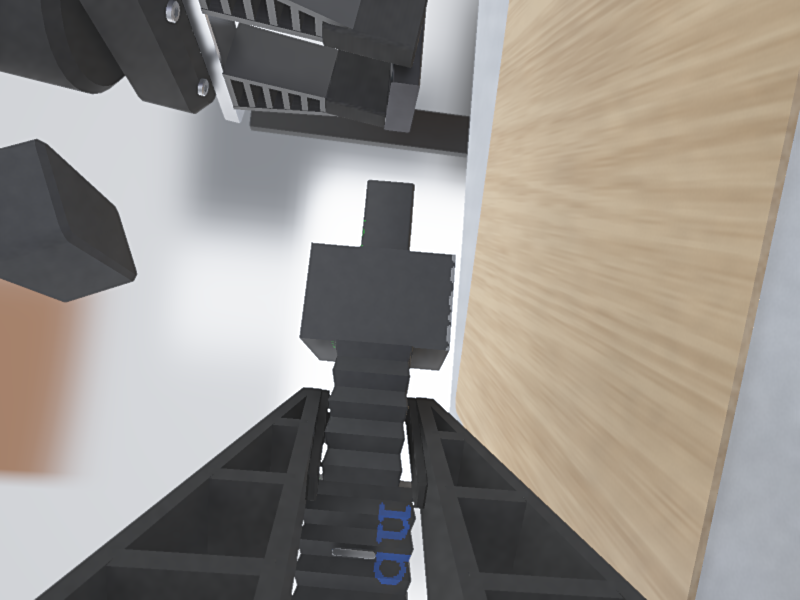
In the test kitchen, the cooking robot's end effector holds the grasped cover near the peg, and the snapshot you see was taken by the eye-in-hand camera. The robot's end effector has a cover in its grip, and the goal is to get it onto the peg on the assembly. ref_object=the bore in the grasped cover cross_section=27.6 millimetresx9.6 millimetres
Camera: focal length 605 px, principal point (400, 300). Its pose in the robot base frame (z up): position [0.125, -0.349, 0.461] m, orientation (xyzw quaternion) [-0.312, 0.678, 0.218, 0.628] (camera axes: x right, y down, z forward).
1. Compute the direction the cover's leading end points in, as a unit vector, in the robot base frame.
[0.85, -0.53, -0.02]
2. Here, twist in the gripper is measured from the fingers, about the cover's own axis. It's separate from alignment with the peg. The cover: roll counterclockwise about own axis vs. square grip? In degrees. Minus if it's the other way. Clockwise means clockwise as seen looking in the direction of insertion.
6
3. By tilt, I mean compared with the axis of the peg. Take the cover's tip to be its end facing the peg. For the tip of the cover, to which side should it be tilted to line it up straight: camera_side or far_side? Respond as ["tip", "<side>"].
["tip", "camera_side"]
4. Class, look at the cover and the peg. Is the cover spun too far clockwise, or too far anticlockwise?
anticlockwise
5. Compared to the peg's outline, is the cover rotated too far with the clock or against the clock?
against
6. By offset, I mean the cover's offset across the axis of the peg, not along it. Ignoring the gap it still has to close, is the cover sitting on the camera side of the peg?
No
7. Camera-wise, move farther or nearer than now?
Nearer
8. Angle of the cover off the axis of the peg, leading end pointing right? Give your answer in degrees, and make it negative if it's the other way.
0
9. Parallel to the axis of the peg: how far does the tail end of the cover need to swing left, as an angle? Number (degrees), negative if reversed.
0
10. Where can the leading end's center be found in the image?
(391, 204)
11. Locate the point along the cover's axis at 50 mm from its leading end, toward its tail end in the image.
(374, 386)
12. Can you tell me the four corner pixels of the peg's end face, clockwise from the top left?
(391, 81), (420, 85), (409, 132), (384, 129)
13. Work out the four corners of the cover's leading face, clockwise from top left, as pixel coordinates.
(367, 178), (415, 182), (412, 226), (372, 222)
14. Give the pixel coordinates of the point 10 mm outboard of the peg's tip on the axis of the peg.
(397, 142)
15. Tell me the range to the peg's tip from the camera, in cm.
17.6 cm
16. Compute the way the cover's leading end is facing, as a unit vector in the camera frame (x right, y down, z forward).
[0.09, -0.97, 0.24]
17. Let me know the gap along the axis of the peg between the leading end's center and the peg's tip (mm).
26.4 mm
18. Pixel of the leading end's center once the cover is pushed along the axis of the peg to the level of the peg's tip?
(399, 117)
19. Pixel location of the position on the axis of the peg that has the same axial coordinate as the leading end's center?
(392, 198)
